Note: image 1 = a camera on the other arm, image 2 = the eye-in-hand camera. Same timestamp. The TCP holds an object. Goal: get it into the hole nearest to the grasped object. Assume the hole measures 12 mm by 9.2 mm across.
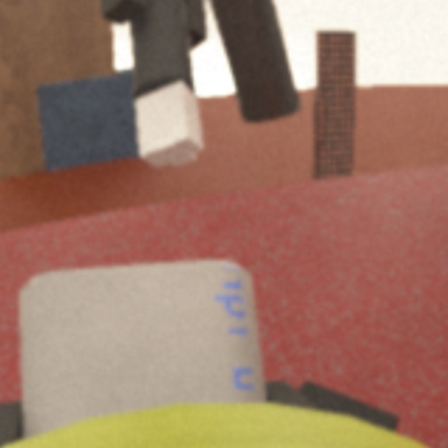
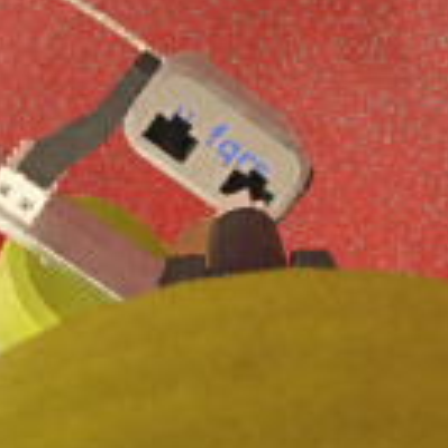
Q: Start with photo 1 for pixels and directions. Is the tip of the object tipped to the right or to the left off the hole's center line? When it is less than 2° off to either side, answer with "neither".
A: neither
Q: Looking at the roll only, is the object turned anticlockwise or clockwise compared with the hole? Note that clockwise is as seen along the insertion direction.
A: clockwise
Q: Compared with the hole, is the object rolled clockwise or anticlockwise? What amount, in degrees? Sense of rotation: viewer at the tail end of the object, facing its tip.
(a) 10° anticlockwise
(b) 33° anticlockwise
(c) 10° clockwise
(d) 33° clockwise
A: d
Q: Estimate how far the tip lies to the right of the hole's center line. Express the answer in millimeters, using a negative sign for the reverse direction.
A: -2.4
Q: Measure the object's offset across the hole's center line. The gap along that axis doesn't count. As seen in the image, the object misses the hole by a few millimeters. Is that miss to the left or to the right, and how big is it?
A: To the left, 2.4 mm
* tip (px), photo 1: [171, 153]
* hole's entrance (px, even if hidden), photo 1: [196, 272]
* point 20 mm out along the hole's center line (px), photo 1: [186, 182]
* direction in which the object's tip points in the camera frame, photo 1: [0.08, 0.97, -0.24]
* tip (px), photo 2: [241, 219]
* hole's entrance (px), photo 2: [246, 193]
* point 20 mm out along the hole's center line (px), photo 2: [250, 215]
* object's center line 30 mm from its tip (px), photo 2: [247, 267]
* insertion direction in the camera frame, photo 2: [-0.08, -0.27, 0.96]
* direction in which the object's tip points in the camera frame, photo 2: [-0.08, -0.28, 0.96]
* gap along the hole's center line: 27.2 mm
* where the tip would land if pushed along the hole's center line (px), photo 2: [238, 187]
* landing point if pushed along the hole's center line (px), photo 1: [184, 272]
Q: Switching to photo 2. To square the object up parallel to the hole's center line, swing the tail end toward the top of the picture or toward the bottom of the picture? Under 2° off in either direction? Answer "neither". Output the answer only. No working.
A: neither
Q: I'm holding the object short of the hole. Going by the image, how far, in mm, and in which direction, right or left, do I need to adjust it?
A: 2.0 mm, right
